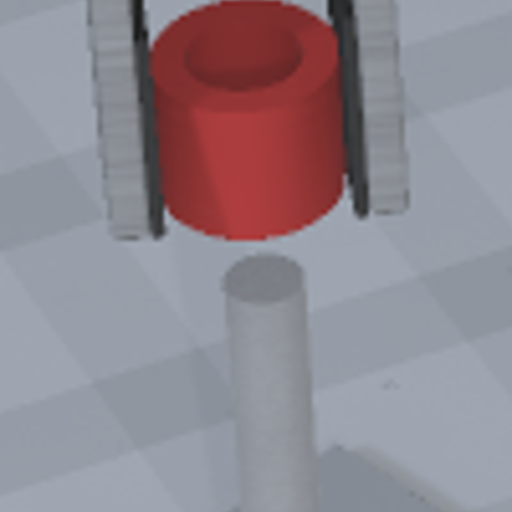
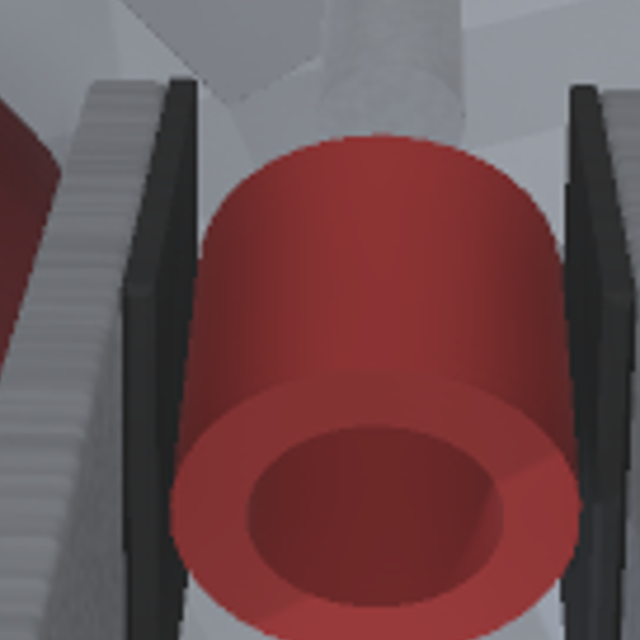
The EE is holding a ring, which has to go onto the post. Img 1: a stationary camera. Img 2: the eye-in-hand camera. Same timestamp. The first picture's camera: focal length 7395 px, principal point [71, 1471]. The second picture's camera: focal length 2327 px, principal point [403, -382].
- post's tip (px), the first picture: [264, 279]
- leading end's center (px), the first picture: [252, 184]
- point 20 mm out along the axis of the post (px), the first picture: [251, 102]
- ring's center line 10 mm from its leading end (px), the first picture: [246, 95]
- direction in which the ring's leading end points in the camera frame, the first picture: [0.07, 0.68, 0.73]
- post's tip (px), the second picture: [391, 123]
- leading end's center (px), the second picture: [379, 272]
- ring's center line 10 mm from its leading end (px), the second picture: [376, 436]
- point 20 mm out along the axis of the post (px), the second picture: [387, 422]
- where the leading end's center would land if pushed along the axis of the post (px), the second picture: [382, 122]
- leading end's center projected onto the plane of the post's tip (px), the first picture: [259, 278]
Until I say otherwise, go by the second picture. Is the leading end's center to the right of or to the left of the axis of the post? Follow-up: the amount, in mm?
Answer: 0.5 mm left
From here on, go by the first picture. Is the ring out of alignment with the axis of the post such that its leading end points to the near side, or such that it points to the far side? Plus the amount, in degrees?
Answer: 0°
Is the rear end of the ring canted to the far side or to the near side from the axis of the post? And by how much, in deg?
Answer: 0°
